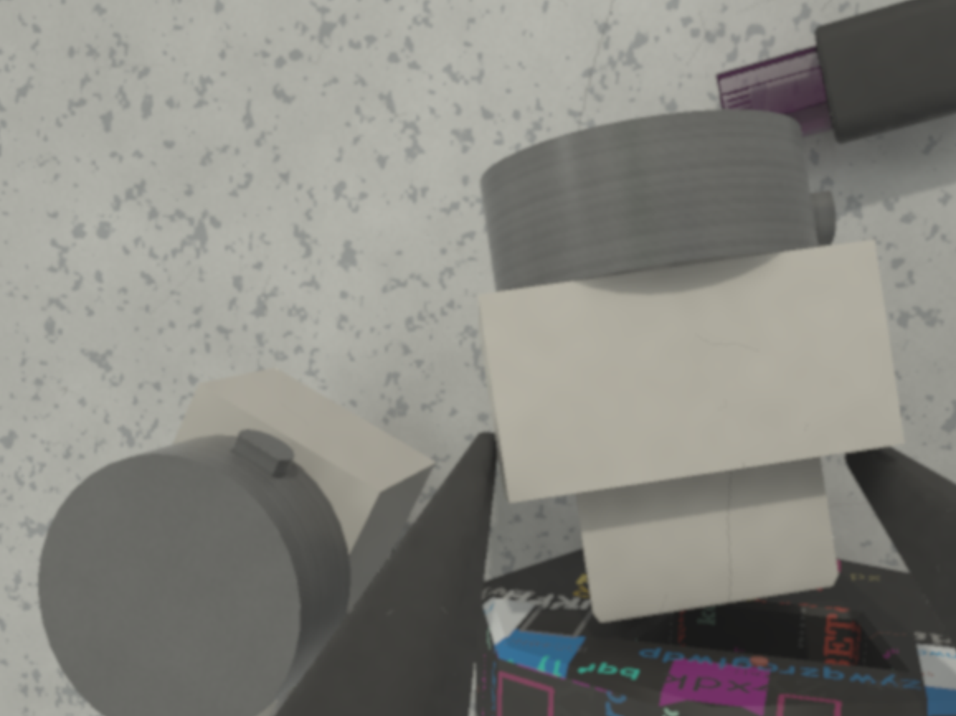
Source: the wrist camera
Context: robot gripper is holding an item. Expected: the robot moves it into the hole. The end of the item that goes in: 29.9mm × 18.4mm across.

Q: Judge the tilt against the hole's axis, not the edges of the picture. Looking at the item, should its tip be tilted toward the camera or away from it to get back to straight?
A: away
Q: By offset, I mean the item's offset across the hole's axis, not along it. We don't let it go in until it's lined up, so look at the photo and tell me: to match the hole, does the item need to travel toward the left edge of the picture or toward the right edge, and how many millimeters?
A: Toward the right edge, 8.1 mm
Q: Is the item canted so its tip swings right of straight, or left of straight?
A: Right
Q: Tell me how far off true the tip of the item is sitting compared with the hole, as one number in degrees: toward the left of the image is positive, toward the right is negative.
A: -12.1°
